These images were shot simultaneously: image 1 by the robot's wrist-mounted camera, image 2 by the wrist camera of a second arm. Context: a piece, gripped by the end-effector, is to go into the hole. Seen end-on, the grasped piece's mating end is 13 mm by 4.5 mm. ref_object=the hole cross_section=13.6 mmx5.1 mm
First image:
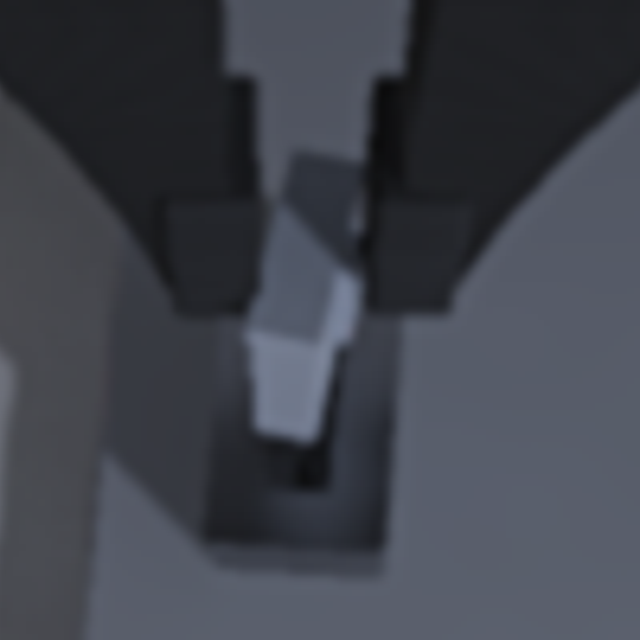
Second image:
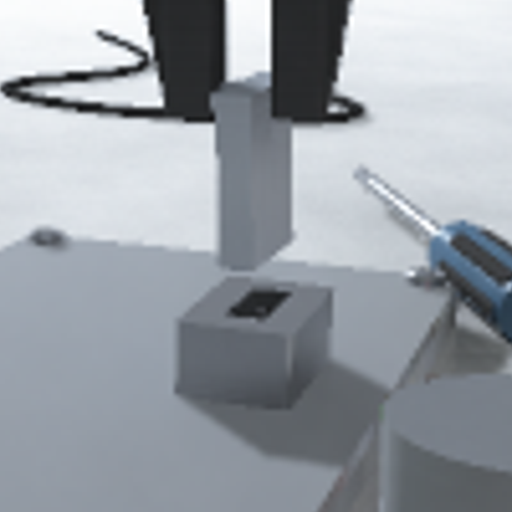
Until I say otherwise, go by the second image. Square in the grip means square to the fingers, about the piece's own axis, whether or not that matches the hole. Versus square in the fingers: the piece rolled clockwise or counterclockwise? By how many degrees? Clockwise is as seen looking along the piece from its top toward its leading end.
clockwise, 13°
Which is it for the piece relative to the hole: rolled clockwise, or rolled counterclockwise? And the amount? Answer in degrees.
clockwise, 8°
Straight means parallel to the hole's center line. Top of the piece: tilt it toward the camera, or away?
Away
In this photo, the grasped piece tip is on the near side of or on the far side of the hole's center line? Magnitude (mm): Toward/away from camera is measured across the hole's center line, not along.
near side, 2.1 mm
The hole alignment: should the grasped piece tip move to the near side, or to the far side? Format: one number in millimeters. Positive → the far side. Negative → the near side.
2.1
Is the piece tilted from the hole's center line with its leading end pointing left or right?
right
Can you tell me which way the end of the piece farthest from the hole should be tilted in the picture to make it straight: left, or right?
Right
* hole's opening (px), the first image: [304, 412]
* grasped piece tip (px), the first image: [302, 361]
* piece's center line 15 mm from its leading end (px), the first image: [305, 283]
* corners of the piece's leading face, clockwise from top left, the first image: [292, 283], [348, 294], [313, 441], [256, 430]
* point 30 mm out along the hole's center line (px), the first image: [285, 282]
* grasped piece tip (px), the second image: [256, 256]
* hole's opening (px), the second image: [258, 303]
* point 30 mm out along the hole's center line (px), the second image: [270, 66]
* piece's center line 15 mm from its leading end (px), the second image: [255, 138]
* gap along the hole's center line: 6.7 mm
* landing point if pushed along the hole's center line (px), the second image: [254, 308]
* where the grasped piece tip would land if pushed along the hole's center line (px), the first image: [306, 387]
